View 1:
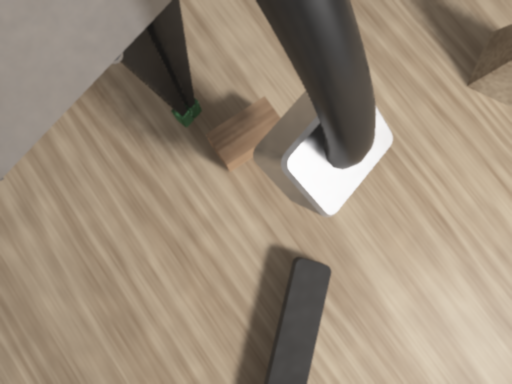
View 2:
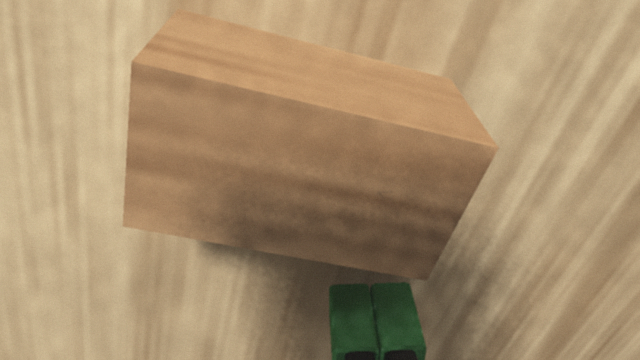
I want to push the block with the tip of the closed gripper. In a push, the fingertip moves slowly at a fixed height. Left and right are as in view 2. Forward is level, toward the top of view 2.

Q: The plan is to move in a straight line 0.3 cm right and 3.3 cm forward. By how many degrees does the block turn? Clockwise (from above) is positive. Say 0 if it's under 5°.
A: -35
